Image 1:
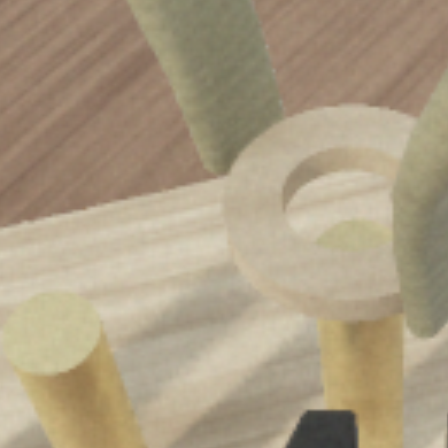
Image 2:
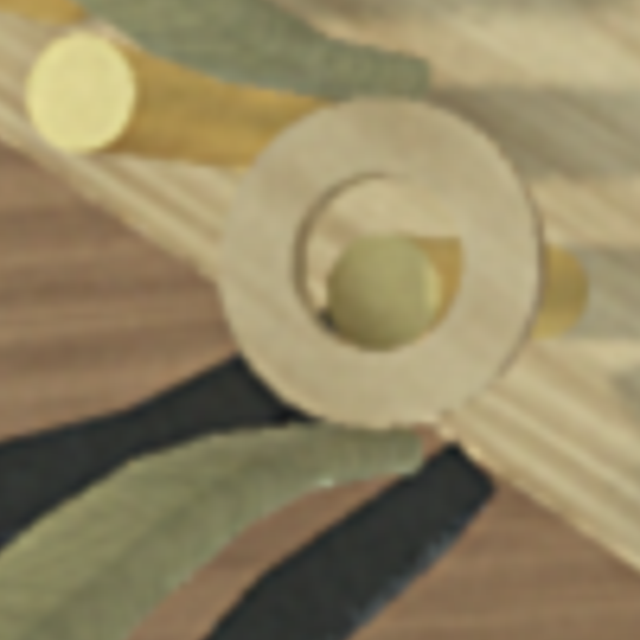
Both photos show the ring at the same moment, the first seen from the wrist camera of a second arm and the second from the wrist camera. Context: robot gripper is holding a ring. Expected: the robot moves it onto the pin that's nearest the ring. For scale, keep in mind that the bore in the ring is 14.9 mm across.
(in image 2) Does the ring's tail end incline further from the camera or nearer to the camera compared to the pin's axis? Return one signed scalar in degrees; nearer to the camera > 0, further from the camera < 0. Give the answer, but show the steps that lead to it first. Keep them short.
If it were straight, the ring would be seen about 20° from end-on
It's seen about 16° from end-on
Its tail end leans 20 - 16 = 4° nearer to the camera, so its leading end points further from the camera
Answer: +4

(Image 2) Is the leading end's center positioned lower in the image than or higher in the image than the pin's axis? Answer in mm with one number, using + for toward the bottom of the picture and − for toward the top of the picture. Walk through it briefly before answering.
Leading end at x=389, y=264, pin at x=381, y=293
Gap along the axis ≈ 2.8 mm
Pushed straight on, it lands at x=400, y=264
Its miss has a component of 28.5 px toward the top of the picture
Scale that way ≈ 11.6 px/mm
Offset = 28.5 / 11.6 = 2.5 mm
Answer: -2.5

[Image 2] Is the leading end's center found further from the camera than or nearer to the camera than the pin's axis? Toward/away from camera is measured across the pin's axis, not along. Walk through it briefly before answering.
Image 2: leading end at x=389, y=264, pin at x=381, y=293
Image 1: leading end at x=351, y=221, pin at x=358, y=257
Let g be the gap along the axis, d the offset away from image 2's camera, and s the offset downward in image 2
s ≈ -2.5 mm
In image 2 it looks -0.7 mm out along the axis: 0.34 g + 0.94 d + 0.02 s = -0.7
In image 1 it looks 4.0 mm out along the axis: 0.56 g - 0.59 d - 0.58 s = 4.0
Solving: g = 2.8 mm, d = -1.7 mm
Answer: Nearer

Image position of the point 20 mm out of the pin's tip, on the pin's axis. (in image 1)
x=353, y=142

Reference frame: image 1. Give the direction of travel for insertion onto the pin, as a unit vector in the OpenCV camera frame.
[0.00, 0.55, 0.84]

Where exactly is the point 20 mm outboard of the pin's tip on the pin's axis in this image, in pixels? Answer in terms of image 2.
x=294, y=294

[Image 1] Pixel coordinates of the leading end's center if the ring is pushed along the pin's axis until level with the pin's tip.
x=352, y=235
